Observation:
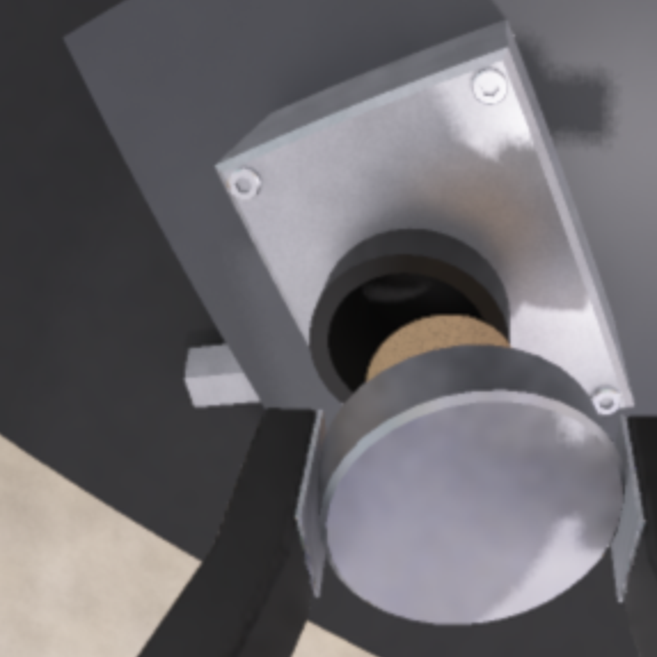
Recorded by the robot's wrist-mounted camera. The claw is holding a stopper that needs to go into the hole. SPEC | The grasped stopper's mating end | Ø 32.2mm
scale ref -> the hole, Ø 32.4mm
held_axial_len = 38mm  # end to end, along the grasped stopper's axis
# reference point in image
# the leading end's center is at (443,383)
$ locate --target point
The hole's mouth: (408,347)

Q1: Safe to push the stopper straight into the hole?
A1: Not yet. Tilt the stopper's rear end 11 deg left, pivoting on its leading end. Shift the stopper 0.8 cm left and 0.2 cm away from the camera. Then guide it straight in.
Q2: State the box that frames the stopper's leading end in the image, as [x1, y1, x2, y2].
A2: [366, 315, 519, 445]
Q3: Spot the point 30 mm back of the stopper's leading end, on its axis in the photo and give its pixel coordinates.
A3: (469,491)
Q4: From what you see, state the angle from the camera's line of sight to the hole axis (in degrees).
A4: 31 deg
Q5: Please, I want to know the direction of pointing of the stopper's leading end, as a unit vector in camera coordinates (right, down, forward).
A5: [-0.17, -0.53, 0.83]
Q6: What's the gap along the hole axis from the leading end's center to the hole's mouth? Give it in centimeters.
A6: 1.4 cm
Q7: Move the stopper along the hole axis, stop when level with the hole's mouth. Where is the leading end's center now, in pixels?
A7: (448,344)
